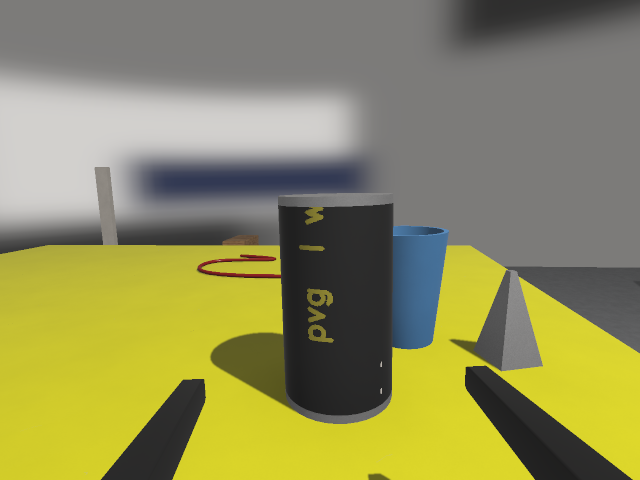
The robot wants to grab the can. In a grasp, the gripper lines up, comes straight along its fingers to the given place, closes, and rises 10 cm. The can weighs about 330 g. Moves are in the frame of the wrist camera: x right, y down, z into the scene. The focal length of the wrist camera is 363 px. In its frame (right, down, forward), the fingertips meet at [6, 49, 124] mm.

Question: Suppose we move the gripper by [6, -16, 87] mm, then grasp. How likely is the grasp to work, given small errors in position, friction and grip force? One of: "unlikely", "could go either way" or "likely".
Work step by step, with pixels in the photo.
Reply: Open fingertips: [263, 298] and [416, 292]
Their height above the table: 64 mm
Way in: clear.
The fingers overlap it by 25 mm from their tips.
Width at the pads: 63 mm
Once gripped, the pads press on it about 15° from head-on.
Weight: about 330 g
Center of mass: [336, 296]
The pads can hold that.
Answer: likely

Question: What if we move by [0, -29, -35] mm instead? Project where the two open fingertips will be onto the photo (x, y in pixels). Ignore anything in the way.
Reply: [159, 327] and [520, 312]

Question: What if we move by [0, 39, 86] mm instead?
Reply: [252, 395] and [406, 388]

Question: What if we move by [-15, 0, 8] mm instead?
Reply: [170, 379] and [415, 368]

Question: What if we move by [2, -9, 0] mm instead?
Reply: [212, 362] and [472, 351]
